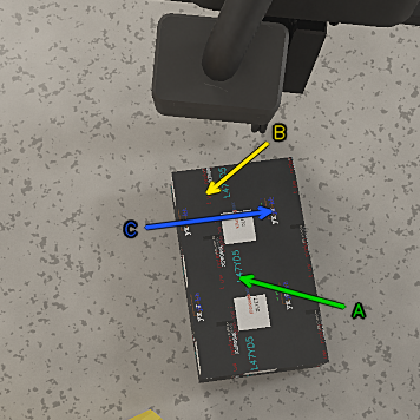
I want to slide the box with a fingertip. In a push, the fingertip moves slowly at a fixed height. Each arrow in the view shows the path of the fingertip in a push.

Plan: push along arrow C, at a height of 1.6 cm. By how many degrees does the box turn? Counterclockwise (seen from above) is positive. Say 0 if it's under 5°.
-40

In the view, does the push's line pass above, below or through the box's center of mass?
Above it

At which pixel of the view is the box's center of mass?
(245, 270)

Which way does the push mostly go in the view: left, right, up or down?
right

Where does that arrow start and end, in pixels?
From (146, 227) to (269, 211)
